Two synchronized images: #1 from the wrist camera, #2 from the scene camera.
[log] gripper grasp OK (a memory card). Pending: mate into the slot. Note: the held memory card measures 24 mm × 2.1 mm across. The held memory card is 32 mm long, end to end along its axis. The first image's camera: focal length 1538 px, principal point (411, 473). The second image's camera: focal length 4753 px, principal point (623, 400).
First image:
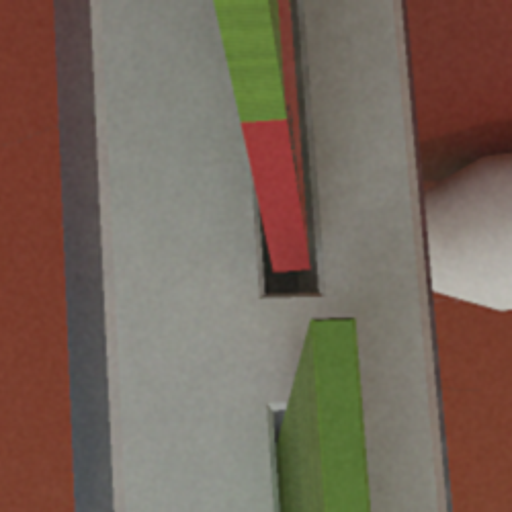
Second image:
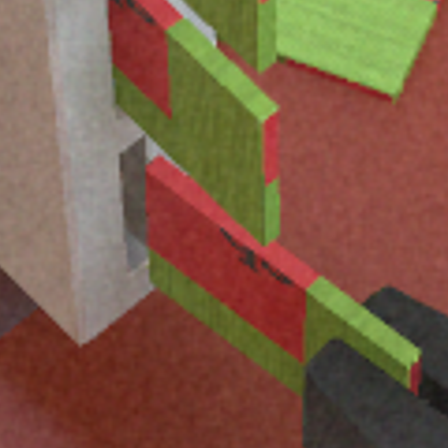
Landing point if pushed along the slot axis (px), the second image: (139, 205)
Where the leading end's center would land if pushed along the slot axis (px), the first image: (276, 95)
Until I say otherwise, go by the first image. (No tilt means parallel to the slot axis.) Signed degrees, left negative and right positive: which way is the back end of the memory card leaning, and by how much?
-8°
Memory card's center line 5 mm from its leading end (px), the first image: (271, 40)
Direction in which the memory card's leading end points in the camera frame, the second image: [-0.78, -0.59, 0.20]
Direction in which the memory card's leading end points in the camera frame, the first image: [-0.01, 0.22, 0.98]
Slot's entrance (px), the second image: (138, 206)
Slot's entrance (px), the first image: (278, 94)
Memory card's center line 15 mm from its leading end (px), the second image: (272, 309)
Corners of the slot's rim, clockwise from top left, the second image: (121, 154), (147, 134), (155, 256), (130, 276)
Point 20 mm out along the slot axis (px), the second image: (279, 344)
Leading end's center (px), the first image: (278, 81)
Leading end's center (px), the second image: (152, 218)
